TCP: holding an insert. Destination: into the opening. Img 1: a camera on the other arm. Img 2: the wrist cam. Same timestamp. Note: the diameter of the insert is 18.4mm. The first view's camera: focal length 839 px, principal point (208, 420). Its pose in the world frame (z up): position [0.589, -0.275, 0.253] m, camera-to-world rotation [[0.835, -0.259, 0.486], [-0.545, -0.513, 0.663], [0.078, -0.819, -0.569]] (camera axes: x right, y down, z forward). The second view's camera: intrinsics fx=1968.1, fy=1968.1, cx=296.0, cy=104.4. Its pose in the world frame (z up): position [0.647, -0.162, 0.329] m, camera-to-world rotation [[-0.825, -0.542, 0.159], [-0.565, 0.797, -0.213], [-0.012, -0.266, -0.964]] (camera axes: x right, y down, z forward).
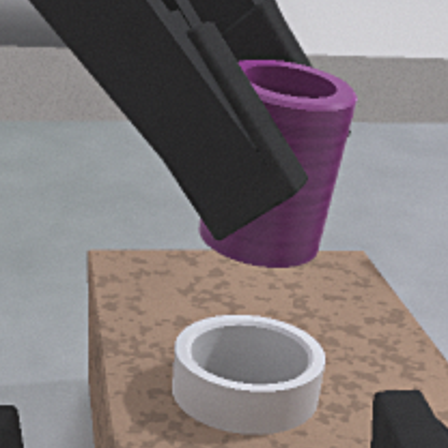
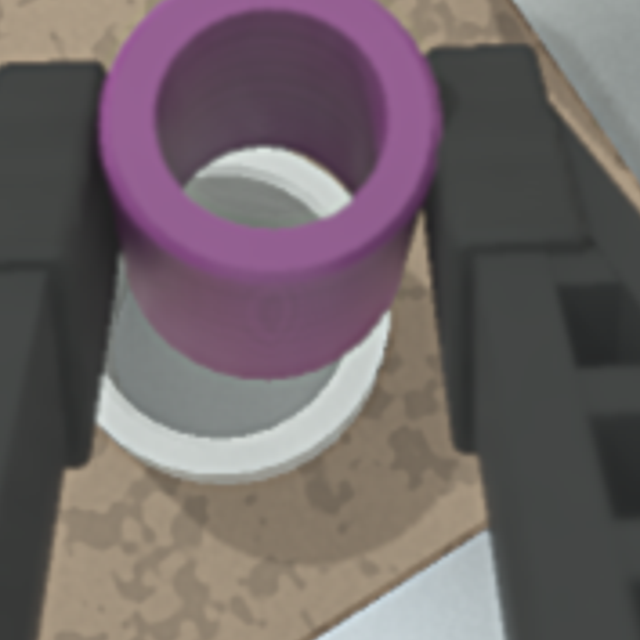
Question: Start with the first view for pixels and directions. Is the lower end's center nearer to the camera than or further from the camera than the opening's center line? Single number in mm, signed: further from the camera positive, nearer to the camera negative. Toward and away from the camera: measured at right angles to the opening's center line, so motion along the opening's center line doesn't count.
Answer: -4
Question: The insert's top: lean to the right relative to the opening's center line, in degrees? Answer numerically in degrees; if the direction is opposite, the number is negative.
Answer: 4
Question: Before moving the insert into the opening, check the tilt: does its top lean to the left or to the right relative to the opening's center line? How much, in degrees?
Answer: 4 degrees right
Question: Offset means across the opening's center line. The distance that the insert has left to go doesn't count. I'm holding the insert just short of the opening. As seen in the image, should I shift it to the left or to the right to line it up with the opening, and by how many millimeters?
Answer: To the right, 1 mm
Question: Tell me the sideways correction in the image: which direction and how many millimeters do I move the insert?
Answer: Right, 1 mm
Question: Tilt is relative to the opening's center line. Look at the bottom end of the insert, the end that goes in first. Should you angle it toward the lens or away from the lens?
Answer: toward
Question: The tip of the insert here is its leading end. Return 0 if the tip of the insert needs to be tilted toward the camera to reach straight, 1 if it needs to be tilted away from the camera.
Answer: 0
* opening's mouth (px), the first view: (250, 350)
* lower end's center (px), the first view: (258, 237)
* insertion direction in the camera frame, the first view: [-0.08, 0.82, 0.57]
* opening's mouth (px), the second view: (220, 303)
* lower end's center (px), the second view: (264, 240)
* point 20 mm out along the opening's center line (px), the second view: (206, 251)
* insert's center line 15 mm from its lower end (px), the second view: (268, 165)
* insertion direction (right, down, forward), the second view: [0.01, 0.27, 0.96]
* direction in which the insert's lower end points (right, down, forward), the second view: [-0.03, 0.35, 0.93]
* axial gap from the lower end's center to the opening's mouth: 22 mm
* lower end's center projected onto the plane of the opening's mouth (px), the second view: (272, 298)
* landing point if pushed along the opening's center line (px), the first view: (244, 361)
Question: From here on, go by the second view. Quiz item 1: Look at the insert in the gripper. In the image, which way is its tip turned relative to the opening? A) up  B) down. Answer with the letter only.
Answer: B
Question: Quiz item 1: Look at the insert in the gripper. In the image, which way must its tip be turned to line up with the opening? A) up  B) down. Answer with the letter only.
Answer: A
